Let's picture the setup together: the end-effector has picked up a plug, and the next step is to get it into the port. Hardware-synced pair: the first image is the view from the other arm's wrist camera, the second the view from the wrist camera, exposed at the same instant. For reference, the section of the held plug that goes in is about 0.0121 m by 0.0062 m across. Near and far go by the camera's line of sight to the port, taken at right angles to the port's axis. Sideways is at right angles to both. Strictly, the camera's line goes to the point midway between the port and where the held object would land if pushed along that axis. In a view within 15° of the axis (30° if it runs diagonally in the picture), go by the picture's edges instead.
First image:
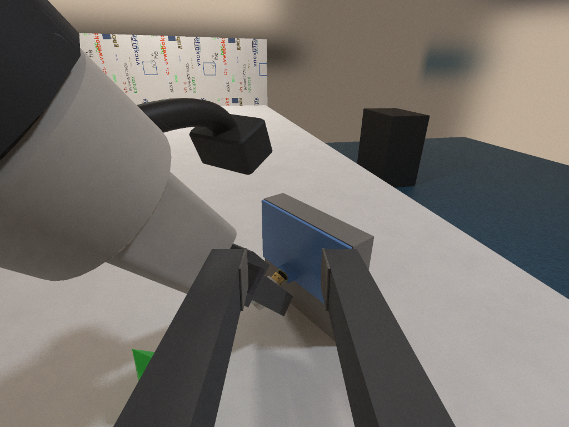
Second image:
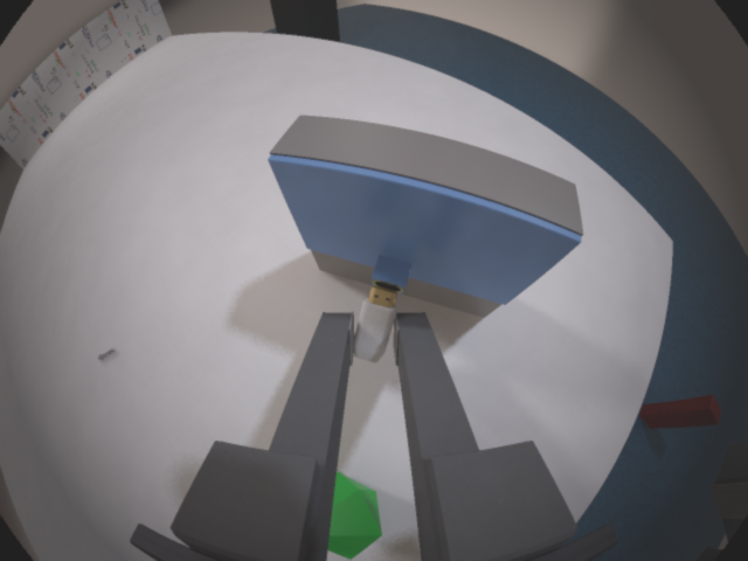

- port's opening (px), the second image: (387, 286)
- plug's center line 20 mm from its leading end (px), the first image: (265, 292)
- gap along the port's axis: 0.002 m

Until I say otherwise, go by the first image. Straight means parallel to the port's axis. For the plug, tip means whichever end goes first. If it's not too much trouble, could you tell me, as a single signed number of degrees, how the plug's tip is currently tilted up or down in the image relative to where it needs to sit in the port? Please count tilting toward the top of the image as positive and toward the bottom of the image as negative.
+23°

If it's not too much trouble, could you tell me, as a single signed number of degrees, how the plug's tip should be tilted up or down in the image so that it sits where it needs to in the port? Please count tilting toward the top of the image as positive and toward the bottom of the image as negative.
-23°
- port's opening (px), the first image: (282, 275)
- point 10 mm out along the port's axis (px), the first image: (273, 279)

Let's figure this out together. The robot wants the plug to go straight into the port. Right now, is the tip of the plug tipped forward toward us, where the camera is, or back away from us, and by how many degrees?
Forward toward us, 24 degrees.
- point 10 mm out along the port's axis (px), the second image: (381, 306)
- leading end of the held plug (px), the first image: (280, 275)
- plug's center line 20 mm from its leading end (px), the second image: (374, 329)
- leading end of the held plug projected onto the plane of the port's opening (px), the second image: (385, 285)
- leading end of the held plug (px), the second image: (384, 289)
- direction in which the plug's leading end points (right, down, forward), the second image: [0.24, -0.95, -0.19]
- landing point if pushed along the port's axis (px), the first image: (282, 274)
